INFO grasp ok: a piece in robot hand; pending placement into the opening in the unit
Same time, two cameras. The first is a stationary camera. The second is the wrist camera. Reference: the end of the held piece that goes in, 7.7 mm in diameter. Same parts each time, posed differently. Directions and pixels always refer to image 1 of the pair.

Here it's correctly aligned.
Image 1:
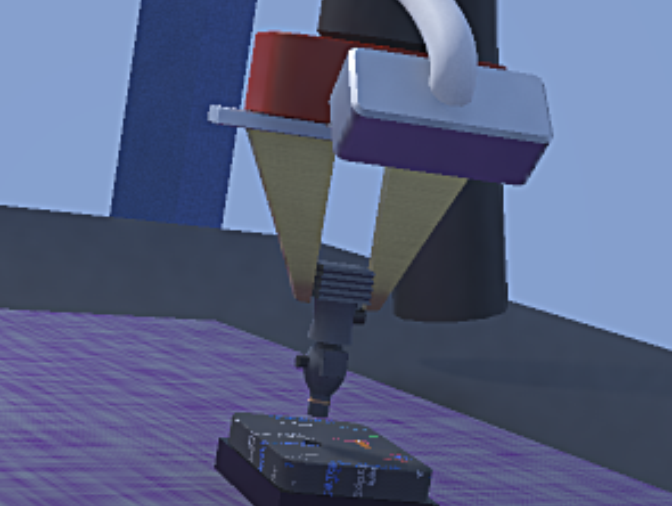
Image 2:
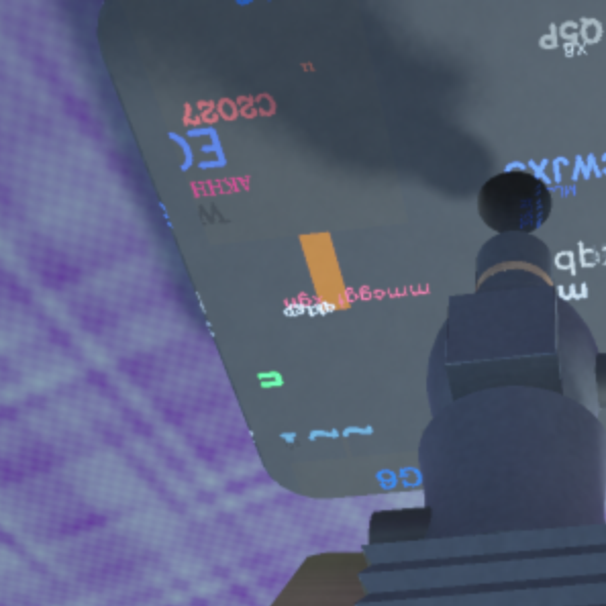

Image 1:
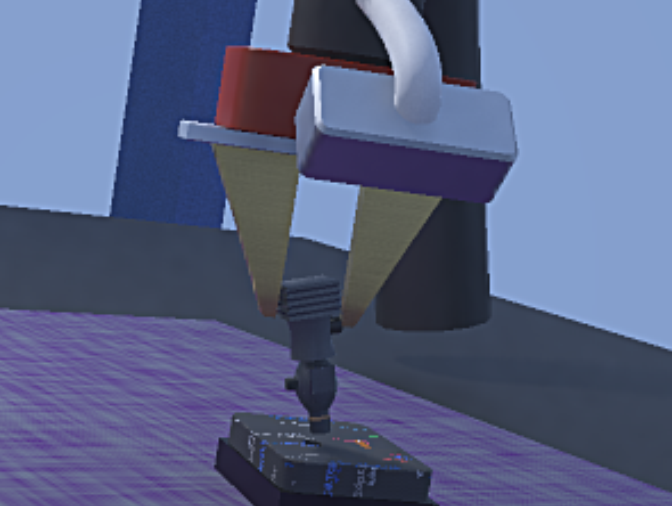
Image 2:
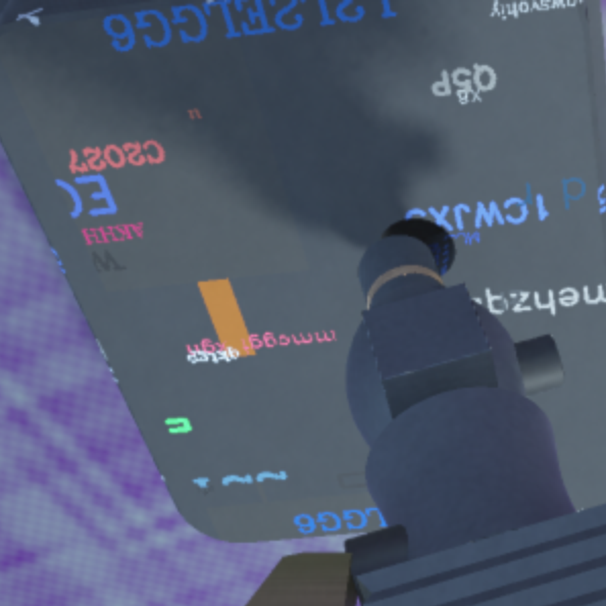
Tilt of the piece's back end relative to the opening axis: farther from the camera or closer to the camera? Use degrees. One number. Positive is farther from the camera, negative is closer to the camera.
-3
